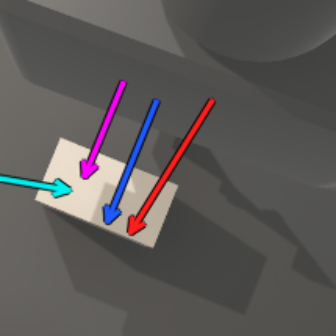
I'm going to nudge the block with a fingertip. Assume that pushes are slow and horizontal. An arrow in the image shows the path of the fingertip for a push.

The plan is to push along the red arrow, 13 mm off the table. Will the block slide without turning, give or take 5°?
No
